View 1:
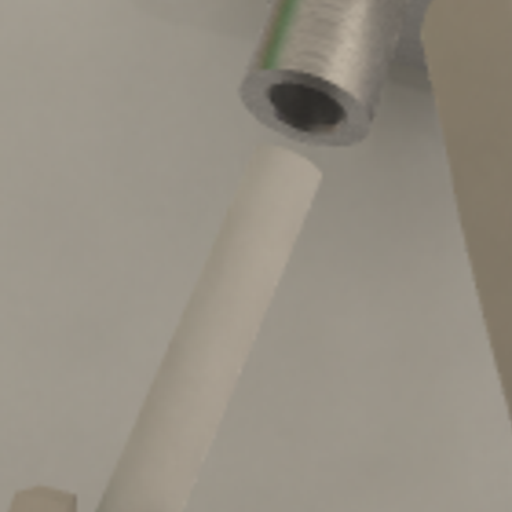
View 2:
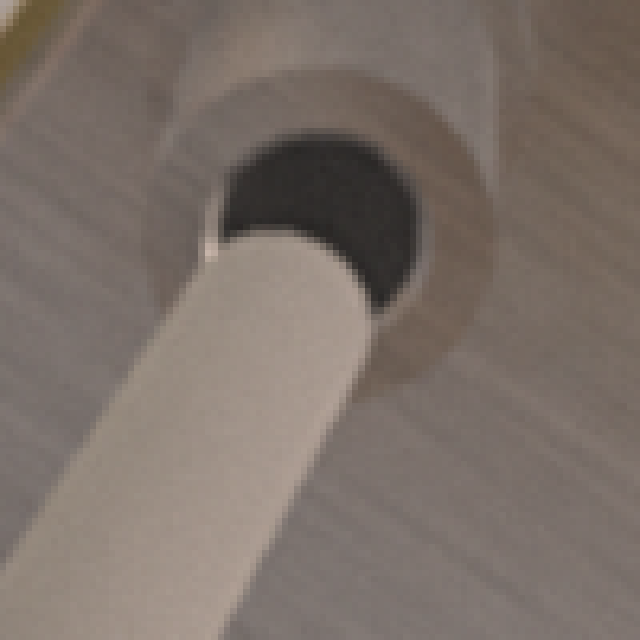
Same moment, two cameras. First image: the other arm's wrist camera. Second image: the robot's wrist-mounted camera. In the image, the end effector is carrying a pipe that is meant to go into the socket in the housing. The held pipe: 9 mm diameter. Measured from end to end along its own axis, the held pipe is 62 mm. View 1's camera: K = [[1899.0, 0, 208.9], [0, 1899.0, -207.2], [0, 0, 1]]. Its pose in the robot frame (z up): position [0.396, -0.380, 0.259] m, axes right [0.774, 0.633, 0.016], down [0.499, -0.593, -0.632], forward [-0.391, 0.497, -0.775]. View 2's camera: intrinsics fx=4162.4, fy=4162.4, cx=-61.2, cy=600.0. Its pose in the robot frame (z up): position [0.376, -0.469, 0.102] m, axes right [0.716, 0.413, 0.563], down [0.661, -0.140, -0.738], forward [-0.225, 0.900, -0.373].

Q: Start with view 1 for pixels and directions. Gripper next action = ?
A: Swing the pipe's rear end 5 degrees to the right and 9 degrees nearer to the camera, pivoting on its tip. Shift the pipe 0.0027 m nearer to the camera. Then slide it straight in.
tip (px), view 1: (288, 162)
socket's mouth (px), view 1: (304, 108)
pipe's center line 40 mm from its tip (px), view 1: (156, 471)
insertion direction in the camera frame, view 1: [0.31, -0.73, 0.60]
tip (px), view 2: (277, 322)
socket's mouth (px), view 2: (317, 239)
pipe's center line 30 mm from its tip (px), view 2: (121, 586)
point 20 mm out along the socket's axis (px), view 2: (299, 371)
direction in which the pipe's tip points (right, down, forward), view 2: [0.28, -0.42, 0.86]
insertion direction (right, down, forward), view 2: [0.12, -0.37, 0.92]
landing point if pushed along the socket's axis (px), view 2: (283, 281)
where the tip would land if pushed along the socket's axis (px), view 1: (302, 119)
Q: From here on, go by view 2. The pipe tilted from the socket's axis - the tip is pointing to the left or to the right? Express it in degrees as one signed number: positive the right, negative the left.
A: 9
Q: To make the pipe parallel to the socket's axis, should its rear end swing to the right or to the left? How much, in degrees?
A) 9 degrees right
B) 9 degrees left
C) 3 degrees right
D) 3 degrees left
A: A
